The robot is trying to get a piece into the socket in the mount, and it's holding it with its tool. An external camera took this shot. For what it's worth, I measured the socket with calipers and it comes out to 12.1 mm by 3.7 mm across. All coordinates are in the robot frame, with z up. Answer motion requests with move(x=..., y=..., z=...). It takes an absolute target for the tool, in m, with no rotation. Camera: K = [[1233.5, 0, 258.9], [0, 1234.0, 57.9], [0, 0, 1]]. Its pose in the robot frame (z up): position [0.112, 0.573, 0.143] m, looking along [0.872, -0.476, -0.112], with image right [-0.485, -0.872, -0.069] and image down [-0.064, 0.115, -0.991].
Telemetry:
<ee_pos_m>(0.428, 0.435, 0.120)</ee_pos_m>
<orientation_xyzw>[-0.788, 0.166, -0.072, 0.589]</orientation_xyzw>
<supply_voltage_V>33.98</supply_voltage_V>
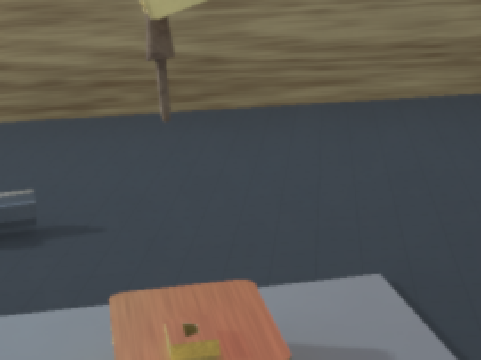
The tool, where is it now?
(0.428, 0.435, 0.120)
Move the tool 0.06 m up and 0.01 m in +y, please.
move(x=0.428, y=0.445, z=0.180)
